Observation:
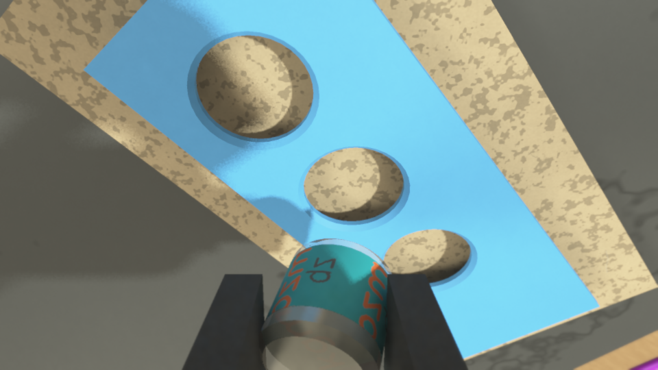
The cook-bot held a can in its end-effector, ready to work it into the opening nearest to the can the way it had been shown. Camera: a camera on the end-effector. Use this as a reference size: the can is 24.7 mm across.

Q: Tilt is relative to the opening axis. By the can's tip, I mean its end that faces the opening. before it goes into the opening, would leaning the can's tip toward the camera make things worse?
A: no
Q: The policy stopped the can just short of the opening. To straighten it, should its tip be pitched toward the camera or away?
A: Its tip should be pitched toward the camera.
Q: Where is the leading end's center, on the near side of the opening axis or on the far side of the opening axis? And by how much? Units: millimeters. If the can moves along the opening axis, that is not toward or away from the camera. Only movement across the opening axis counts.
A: 2.0 mm to the far side
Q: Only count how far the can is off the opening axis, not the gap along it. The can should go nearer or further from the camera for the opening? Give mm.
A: Nearer, 2.0 mm.
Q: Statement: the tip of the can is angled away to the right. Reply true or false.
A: true
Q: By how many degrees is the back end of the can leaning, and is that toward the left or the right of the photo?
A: 14°, toward the left.
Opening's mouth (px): (353, 192)
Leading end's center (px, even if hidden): (343, 272)
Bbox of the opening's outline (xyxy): [303, 150, 404, 228]
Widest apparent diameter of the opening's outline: 101 px
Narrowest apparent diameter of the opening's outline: 77 px
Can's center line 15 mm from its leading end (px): (327, 323)
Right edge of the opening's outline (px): (404, 189)
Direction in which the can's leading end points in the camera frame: [0.25, -0.56, 0.79]
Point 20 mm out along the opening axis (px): (357, 244)
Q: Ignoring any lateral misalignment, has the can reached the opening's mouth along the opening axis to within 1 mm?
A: No
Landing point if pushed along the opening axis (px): (340, 198)
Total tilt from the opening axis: 15°
